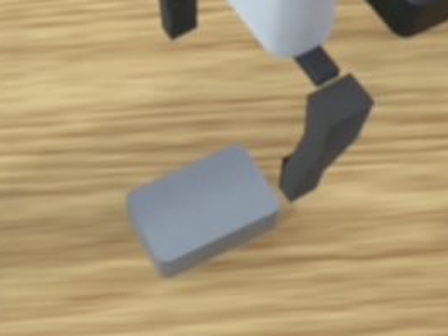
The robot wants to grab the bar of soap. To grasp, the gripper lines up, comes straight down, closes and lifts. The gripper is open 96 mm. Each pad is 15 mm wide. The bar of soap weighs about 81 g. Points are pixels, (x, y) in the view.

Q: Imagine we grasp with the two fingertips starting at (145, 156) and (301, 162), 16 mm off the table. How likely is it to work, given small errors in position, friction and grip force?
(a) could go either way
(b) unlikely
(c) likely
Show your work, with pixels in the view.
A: Way in: clear.
The fingers overlap it by 8 mm from their tips.
They meet a corner or a slope.
That's too steep for friction to hold.
Answer: b
